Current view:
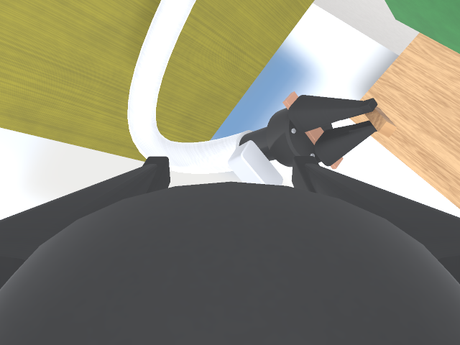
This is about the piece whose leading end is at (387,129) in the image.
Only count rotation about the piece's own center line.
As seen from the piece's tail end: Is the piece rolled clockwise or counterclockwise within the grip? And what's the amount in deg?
24° clockwise
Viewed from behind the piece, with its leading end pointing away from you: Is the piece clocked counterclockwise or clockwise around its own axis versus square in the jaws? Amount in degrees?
24° clockwise
